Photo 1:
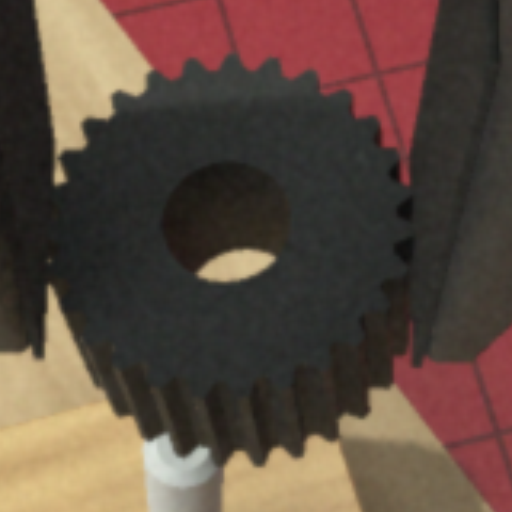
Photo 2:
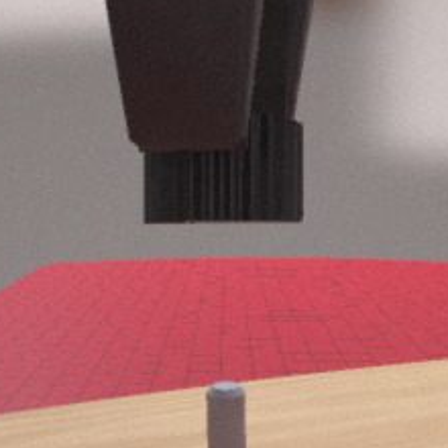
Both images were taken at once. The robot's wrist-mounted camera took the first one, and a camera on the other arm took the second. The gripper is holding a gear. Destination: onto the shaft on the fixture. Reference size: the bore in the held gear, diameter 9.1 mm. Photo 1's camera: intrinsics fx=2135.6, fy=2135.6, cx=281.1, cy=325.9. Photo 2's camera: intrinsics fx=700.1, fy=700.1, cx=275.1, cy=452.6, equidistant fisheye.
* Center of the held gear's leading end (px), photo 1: (244, 304)
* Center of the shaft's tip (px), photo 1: (183, 444)
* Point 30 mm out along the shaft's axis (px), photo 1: (178, 319)
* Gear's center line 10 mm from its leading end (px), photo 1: (233, 255)
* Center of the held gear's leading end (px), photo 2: (223, 222)
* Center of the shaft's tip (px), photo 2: (225, 385)
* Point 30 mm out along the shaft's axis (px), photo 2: (224, 221)
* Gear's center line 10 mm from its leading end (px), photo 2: (223, 162)
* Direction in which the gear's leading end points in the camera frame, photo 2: [-0.01, 0.95, 0.31]
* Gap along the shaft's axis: 30.2 mm
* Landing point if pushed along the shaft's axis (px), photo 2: (224, 394)
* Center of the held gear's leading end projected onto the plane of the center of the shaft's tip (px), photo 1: (239, 432)

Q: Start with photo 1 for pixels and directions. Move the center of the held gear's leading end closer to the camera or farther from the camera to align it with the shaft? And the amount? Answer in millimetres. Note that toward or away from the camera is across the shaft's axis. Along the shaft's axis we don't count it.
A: 1.1 mm closer

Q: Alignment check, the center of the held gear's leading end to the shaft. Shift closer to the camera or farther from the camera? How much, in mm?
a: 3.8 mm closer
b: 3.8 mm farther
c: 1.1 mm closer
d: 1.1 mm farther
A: c

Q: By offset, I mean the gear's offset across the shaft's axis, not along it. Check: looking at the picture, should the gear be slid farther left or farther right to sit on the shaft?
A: Farther left

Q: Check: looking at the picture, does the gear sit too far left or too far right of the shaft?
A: Too far right

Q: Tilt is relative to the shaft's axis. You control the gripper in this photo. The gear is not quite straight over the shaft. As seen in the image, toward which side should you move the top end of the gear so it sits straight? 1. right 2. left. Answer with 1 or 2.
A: 1
